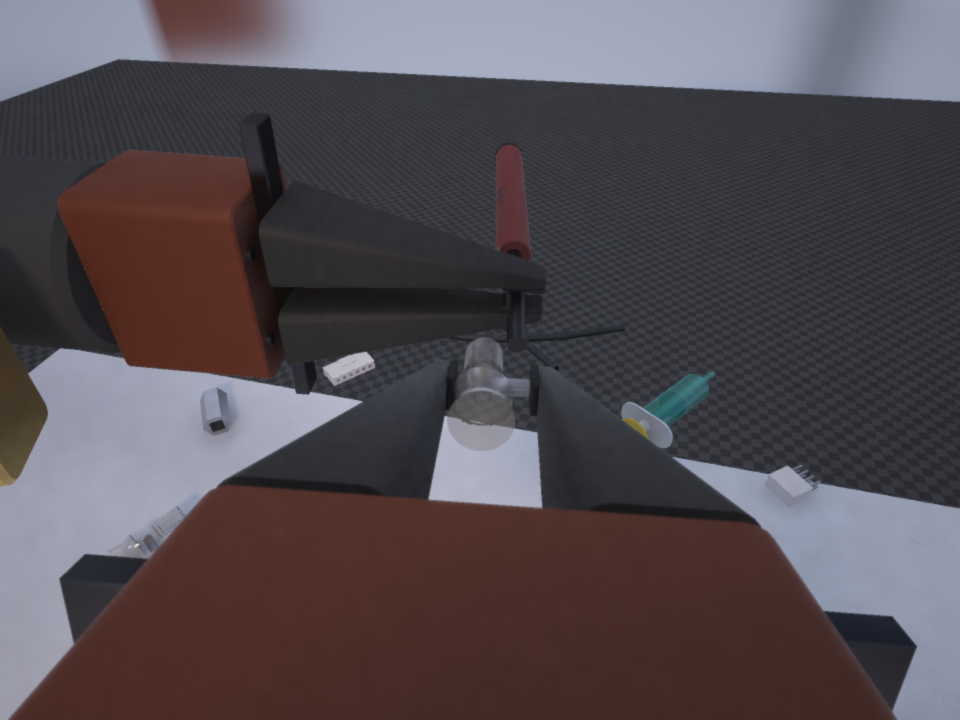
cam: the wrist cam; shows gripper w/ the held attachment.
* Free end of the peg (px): (517, 344)
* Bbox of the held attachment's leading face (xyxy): [465, 337, 502, 371]
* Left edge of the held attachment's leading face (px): (465, 354)
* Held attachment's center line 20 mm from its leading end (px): (482, 380)
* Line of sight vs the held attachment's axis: 21°
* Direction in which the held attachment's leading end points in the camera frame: [0.03, -0.37, 0.93]
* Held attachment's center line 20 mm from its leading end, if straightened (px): (483, 398)
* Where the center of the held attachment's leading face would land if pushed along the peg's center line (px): (484, 350)
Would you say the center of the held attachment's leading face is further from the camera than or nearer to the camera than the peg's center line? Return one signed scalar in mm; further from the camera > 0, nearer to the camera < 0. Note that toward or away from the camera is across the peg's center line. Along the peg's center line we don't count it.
2
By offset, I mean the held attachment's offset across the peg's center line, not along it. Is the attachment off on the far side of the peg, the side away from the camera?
Yes
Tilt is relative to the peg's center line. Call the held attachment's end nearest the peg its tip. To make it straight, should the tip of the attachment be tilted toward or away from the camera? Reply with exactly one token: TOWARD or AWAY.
TOWARD
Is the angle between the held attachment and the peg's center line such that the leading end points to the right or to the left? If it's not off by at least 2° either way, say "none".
none
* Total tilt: 18°
